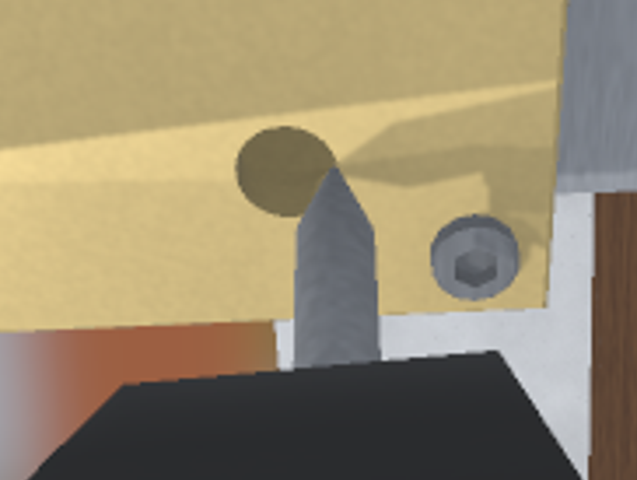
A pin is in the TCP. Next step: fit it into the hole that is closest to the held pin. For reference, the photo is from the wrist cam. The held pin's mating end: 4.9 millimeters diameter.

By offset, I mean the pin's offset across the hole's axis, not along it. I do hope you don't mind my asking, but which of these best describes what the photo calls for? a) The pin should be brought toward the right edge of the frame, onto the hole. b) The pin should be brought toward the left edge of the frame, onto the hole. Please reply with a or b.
b

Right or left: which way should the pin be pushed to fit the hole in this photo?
It should be pushed to the left.
